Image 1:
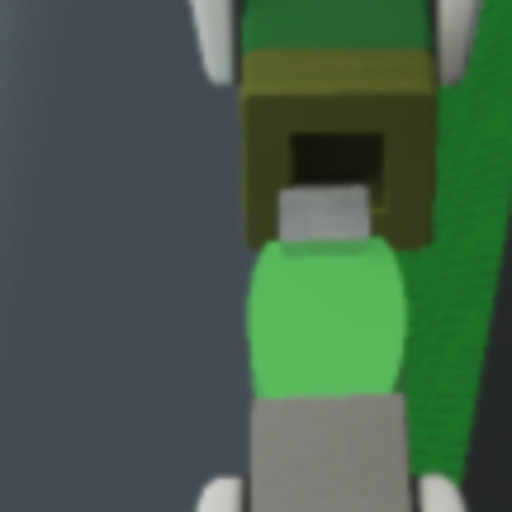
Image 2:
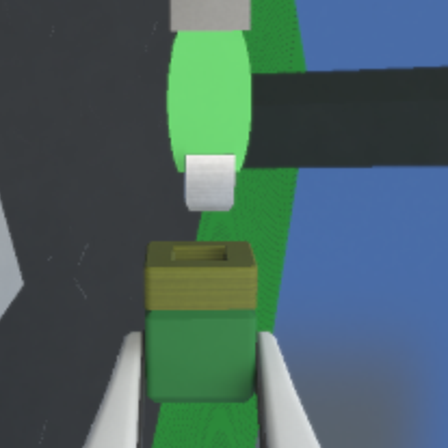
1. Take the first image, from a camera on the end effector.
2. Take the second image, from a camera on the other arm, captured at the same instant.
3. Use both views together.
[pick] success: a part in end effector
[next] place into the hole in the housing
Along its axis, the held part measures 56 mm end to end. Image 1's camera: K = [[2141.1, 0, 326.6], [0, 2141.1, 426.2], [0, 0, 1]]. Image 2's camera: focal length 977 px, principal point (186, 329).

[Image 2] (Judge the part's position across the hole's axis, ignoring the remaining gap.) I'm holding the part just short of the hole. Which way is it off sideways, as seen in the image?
Right.

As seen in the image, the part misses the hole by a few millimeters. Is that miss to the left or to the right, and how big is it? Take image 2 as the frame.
To the right, 1 mm
